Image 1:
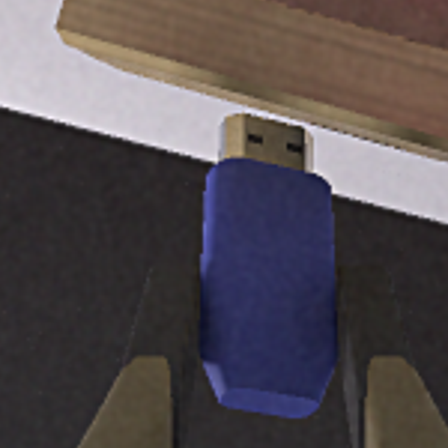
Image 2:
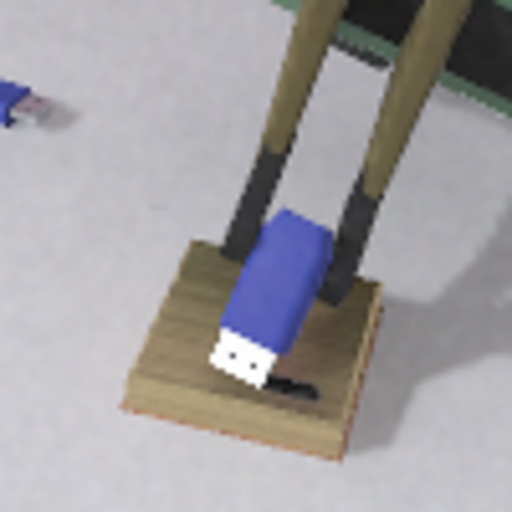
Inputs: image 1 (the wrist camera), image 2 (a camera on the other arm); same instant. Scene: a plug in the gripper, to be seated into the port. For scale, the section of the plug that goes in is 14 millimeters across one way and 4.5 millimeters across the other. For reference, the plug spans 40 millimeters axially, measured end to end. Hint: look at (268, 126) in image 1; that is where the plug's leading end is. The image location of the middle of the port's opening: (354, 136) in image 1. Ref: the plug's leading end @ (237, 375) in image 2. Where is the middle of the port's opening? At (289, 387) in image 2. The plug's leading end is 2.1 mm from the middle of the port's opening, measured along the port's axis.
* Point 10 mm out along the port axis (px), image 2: (294, 356)
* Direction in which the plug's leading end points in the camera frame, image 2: [-0.41, 0.88, 0.26]
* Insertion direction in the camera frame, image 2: [-0.09, 0.64, 0.76]
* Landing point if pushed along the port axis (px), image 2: (237, 382)
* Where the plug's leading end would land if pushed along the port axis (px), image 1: (272, 113)
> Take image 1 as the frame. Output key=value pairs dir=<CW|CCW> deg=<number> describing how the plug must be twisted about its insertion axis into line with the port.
dir=CCW deg=16
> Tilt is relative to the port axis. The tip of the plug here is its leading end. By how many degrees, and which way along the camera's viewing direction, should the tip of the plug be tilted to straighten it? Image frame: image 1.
35° toward the camera
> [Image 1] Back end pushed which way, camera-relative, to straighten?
Away from the camera.
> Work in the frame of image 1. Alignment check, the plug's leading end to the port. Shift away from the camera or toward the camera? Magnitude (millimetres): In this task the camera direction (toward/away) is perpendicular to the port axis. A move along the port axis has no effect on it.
2 mm toward
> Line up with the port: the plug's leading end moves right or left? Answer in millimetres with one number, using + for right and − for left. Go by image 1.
13
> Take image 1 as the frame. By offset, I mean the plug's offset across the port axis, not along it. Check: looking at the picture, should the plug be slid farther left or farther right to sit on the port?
Farther right
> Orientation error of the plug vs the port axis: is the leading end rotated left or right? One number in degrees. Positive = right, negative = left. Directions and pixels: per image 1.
-14
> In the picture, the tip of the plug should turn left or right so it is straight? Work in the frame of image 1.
right
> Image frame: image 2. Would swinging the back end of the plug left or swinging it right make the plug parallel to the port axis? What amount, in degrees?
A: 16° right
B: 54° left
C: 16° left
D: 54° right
C
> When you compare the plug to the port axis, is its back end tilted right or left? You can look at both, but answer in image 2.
Right
